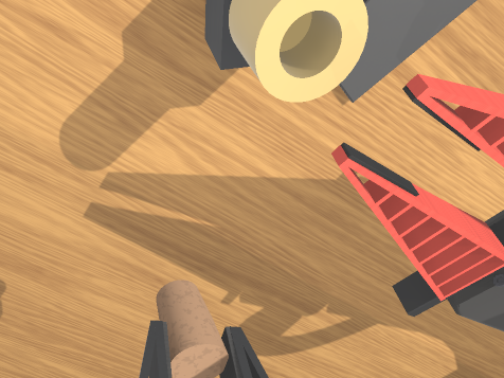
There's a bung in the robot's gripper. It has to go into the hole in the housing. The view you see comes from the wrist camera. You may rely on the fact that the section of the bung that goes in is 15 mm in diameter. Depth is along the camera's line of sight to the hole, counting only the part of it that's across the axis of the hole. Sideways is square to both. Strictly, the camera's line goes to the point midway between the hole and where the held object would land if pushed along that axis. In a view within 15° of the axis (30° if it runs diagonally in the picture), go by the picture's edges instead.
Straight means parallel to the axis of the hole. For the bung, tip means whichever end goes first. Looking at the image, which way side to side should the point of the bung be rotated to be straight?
Right
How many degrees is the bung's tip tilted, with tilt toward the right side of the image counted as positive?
-6°
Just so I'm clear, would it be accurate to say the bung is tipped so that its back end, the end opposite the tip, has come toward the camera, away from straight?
No
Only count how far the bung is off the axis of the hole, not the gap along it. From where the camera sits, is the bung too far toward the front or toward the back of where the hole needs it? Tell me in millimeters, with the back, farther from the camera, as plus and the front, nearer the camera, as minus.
+36.2 mm
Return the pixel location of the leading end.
(177,296)
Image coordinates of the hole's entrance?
(310,45)
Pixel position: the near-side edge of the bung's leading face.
(168,282)
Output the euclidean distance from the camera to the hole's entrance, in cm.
15.3 cm
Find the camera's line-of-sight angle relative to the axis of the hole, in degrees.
23°
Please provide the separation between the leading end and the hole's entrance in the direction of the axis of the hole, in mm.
34.2 mm
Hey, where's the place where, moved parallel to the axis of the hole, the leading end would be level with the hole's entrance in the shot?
(169,233)
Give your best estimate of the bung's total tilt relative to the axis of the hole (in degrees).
8°
